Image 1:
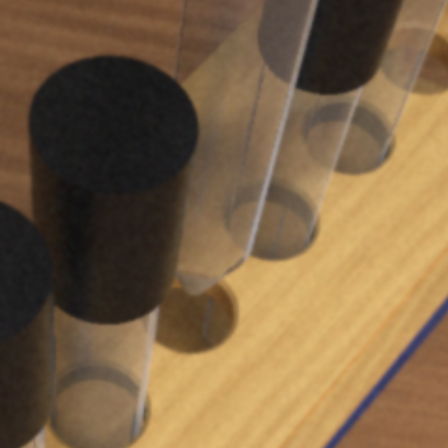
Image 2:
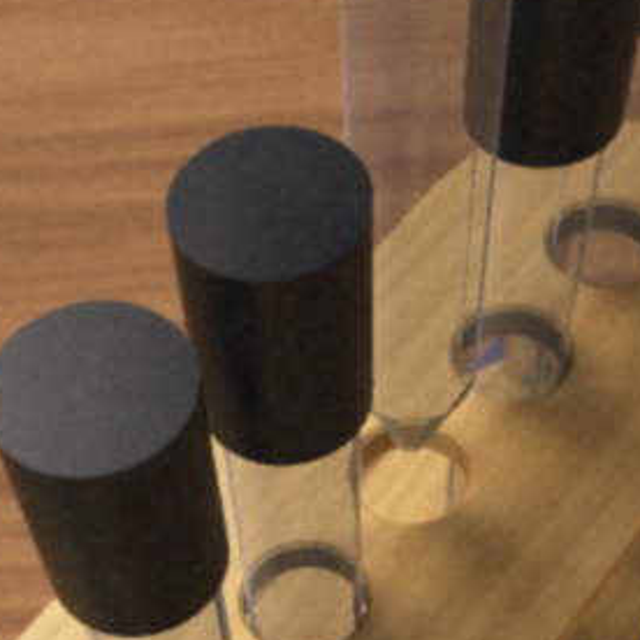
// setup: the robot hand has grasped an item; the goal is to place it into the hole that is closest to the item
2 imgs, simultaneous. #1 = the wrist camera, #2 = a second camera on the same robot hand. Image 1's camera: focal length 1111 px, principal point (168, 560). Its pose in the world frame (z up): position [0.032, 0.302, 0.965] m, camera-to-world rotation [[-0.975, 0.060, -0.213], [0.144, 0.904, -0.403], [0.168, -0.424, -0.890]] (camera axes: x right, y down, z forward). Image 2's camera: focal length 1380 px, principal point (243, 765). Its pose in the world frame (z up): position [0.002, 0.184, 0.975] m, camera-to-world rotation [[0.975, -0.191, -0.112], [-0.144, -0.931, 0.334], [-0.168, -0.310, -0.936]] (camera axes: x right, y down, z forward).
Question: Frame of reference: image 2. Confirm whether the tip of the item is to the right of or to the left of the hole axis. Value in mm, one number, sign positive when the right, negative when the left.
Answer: 0
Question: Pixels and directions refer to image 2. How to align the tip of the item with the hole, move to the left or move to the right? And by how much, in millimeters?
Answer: 0 mm
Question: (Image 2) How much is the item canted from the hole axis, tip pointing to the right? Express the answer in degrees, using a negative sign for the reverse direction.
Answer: 0
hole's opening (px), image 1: (187, 309)
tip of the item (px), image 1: (193, 285)
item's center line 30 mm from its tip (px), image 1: (243, 30)
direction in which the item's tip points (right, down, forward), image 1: [-0.09, 0.33, 0.94]
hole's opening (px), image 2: (411, 469)
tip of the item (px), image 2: (410, 440)
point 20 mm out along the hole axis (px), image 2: (419, 275)
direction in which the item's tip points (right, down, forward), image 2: [0.09, 0.41, 0.91]
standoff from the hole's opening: 4 mm
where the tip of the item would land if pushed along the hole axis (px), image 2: (409, 471)
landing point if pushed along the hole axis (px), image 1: (189, 307)
